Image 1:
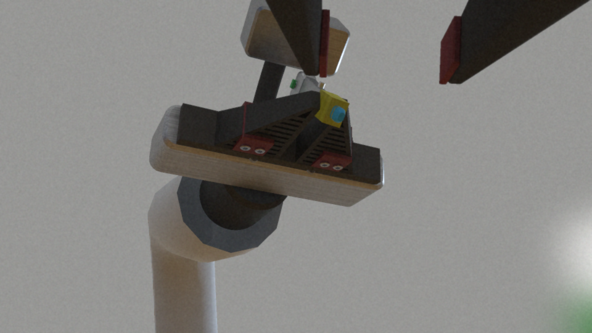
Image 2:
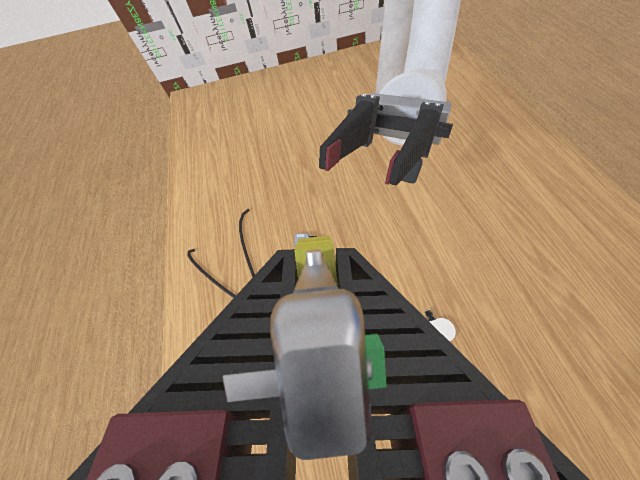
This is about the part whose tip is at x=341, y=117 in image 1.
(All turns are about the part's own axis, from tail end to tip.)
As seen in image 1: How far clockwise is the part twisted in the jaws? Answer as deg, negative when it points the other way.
4
